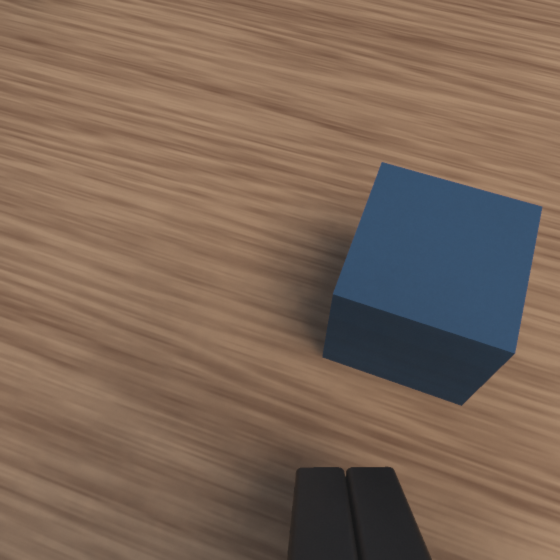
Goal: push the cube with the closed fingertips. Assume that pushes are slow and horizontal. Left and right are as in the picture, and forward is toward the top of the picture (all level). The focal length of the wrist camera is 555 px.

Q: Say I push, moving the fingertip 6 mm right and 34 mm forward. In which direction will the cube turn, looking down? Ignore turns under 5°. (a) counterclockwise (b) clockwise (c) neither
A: b

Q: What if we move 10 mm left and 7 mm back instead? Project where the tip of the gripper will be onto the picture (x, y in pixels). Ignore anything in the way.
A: [287, 540]

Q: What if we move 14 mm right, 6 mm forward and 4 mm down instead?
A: [417, 460]

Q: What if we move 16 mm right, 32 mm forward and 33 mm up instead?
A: [468, 219]
